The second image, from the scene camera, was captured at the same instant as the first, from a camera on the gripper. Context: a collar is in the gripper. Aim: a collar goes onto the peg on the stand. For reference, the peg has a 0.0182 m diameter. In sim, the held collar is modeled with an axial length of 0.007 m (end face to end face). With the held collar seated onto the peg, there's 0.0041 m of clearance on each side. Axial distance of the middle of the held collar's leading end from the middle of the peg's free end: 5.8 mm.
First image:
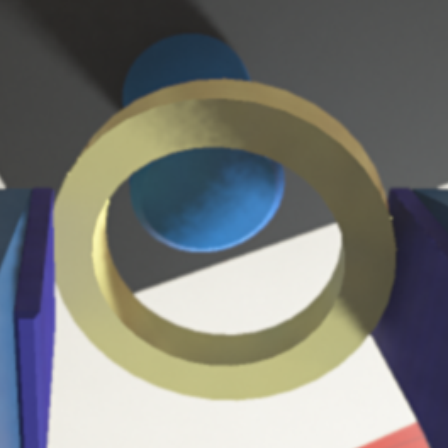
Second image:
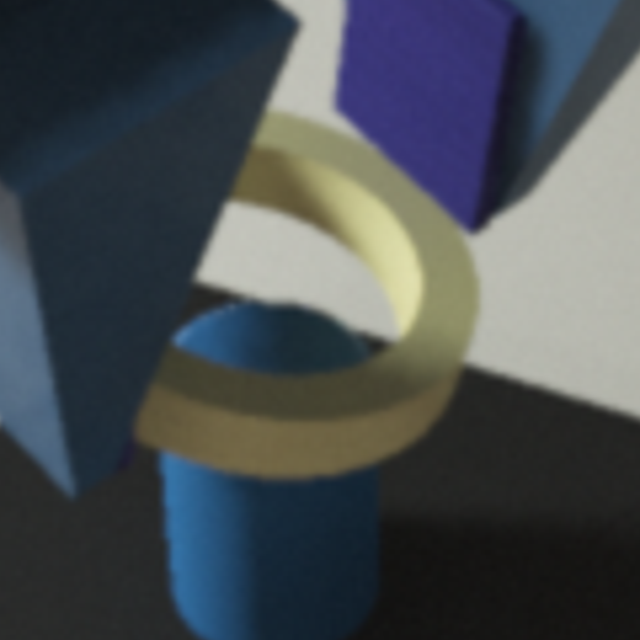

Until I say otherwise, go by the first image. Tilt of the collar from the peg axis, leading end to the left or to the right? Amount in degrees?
10.2° right

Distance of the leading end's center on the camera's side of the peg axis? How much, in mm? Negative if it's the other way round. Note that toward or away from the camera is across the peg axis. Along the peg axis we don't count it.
-2.0

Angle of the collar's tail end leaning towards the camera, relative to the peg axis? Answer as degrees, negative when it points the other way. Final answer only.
10.4

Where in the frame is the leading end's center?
(219, 236)

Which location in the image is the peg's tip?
(207, 194)

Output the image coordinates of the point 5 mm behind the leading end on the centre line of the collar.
(215, 257)

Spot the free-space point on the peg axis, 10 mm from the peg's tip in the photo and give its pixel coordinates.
(218, 244)

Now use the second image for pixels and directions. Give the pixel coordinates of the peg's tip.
(266, 370)

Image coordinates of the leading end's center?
(242, 314)

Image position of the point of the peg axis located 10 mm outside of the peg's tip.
(262, 285)

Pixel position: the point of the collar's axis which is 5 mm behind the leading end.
(255, 269)

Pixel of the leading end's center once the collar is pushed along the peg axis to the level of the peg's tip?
(244, 363)

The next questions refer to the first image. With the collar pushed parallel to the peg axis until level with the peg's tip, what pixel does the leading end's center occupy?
(213, 207)

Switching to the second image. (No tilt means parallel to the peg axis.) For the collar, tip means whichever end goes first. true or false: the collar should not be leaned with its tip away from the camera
false

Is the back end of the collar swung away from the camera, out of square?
Yes
